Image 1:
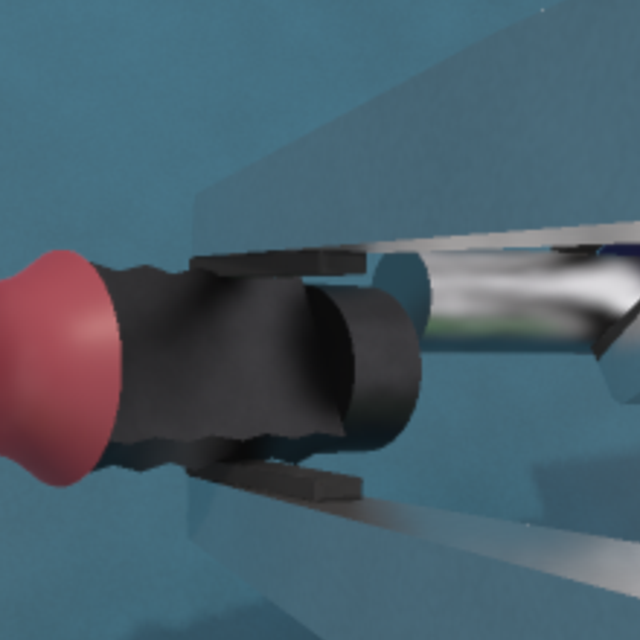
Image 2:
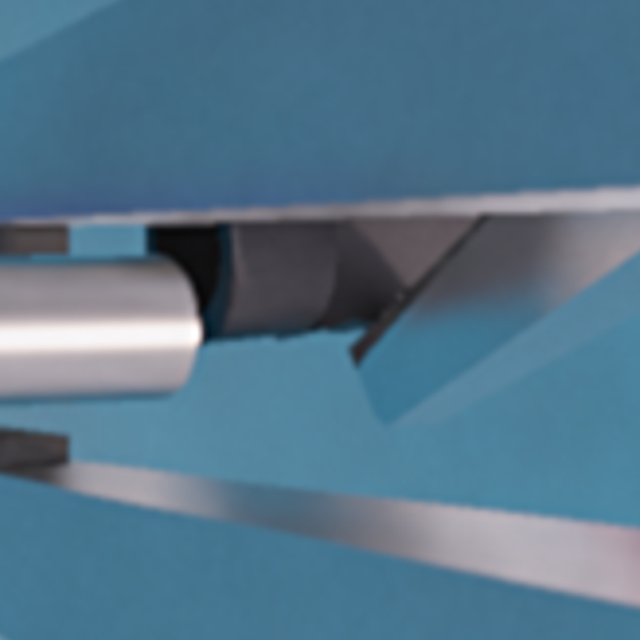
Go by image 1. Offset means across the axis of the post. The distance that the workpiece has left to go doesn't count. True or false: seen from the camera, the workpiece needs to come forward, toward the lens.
False
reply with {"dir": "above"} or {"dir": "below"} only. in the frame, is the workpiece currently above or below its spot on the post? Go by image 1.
{"dir": "below"}
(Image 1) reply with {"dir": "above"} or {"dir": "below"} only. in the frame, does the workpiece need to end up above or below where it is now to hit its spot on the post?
{"dir": "above"}
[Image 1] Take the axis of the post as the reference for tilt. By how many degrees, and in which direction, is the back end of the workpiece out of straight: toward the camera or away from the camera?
8.8°, toward the camera
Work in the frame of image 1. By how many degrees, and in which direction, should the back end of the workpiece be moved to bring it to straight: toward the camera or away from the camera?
8.8°, away from the camera
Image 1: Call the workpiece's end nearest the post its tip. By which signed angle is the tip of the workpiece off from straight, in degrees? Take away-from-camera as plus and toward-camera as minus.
+8.8°
